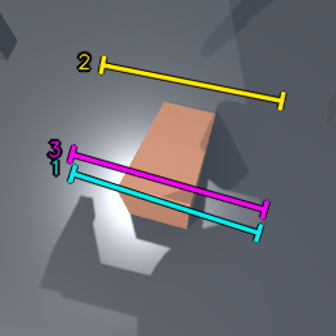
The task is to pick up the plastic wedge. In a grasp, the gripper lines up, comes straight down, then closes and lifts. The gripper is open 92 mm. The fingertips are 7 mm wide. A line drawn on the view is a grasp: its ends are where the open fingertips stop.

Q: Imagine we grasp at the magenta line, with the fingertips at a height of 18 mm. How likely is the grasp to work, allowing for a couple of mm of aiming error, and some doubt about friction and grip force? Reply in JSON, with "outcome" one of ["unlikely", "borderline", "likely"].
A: {"outcome": "likely"}
